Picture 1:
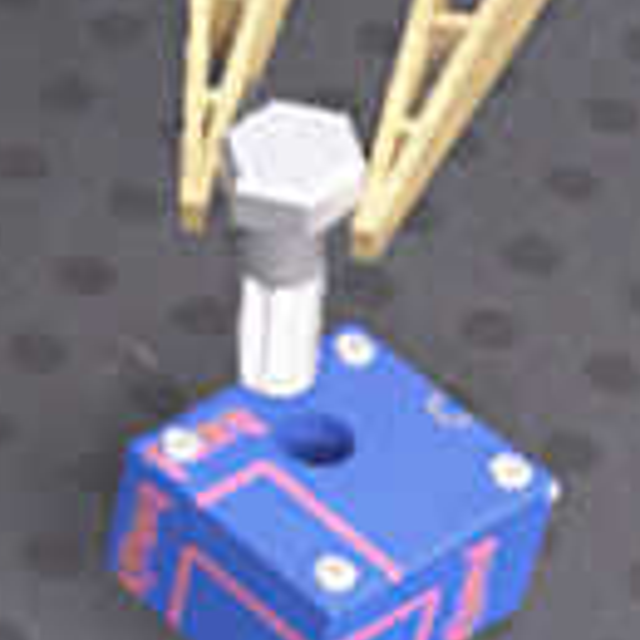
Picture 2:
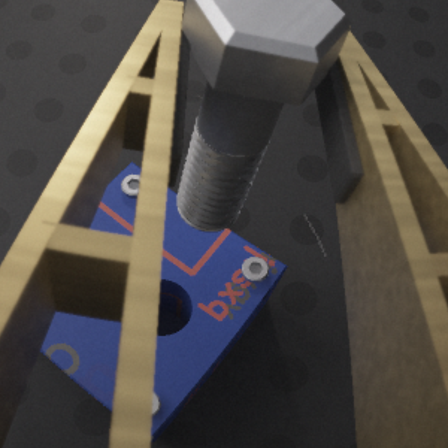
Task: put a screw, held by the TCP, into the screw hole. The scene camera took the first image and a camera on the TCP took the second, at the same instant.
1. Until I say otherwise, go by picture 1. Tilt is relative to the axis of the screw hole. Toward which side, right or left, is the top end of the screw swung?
left
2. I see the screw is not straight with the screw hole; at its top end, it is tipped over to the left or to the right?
It is tipped to the left.
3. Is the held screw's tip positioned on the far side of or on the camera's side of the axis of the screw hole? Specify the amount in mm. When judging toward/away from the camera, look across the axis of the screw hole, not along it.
Camera's side, 13 mm
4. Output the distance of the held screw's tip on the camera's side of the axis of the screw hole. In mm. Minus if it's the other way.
13
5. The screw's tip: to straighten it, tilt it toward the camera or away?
Toward, by 6°.
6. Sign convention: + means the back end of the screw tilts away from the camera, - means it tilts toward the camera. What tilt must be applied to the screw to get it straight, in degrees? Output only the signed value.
+6
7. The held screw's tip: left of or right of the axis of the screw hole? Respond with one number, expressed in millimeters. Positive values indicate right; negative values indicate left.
-8
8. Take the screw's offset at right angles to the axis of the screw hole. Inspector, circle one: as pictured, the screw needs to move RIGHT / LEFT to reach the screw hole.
Right
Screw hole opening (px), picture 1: [314, 439]
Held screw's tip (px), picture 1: [276, 368]
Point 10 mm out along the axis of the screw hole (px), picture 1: [325, 393]
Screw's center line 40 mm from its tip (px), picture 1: [288, 182]
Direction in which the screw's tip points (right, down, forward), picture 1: [0.12, 0.62, 0.78]
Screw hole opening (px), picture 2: [161, 307]
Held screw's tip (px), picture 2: [207, 206]
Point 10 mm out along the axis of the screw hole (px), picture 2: [161, 293]
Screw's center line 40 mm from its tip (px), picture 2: [260, 43]
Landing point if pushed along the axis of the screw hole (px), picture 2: [199, 255]
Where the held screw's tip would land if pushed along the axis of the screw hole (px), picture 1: [250, 482]
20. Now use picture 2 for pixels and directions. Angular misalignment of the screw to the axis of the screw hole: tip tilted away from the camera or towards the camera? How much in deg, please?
Towards, 6°
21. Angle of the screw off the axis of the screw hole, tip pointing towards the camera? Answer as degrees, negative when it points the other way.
6
